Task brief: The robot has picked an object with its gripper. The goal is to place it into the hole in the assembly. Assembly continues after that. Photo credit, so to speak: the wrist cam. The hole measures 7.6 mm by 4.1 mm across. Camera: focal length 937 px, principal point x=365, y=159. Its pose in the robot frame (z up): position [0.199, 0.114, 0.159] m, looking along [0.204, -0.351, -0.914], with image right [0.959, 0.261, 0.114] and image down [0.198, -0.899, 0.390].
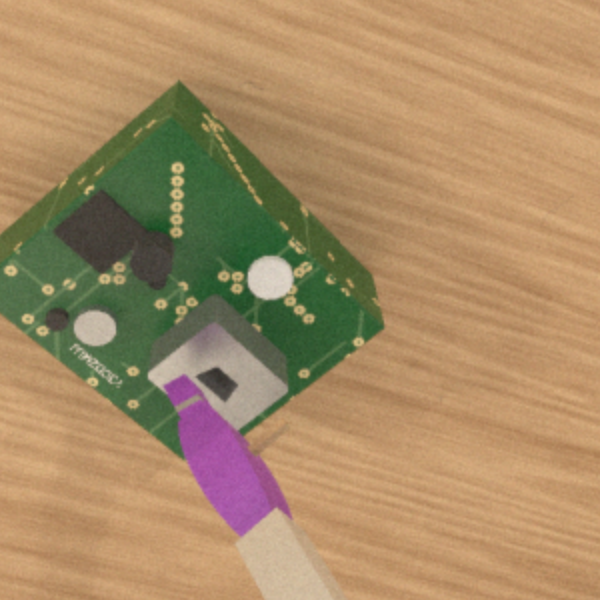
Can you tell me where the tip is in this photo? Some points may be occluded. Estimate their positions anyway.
x=183, y=387
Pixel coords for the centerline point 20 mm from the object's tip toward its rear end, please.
x=236, y=478
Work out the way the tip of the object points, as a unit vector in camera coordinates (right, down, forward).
[-0.52, -0.47, 0.72]
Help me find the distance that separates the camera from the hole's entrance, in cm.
16.2 cm
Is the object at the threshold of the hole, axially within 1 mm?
no
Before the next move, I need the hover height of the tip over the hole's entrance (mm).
7
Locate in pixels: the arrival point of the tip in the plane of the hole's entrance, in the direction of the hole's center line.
x=185, y=362
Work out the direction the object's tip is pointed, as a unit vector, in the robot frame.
[-0.44, 0.03, -0.90]
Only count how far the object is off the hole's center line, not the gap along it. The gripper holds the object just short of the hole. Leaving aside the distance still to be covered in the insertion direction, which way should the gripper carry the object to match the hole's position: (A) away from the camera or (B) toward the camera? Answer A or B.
A
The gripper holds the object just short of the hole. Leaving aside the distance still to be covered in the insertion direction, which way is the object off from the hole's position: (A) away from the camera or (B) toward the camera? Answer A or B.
B
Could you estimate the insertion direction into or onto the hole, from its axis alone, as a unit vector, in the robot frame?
[0.00, 0.00, -1.00]
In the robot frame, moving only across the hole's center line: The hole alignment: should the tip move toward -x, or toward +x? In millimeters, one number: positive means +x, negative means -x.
6
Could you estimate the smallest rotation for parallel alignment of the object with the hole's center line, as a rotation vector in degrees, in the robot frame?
[-2, -26, 0]
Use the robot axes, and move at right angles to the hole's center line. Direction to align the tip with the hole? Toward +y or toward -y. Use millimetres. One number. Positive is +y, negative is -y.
-3
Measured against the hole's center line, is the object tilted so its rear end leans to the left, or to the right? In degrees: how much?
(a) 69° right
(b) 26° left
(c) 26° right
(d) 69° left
c
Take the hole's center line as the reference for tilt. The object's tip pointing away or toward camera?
toward
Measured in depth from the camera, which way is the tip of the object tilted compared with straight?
Toward the camera
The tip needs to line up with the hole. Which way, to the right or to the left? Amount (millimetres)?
6 mm right
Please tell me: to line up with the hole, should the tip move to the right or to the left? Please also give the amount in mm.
6 mm right
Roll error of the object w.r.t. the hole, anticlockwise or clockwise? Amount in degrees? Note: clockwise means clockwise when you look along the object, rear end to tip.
10° clockwise
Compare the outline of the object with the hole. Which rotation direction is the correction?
Counterclockwise
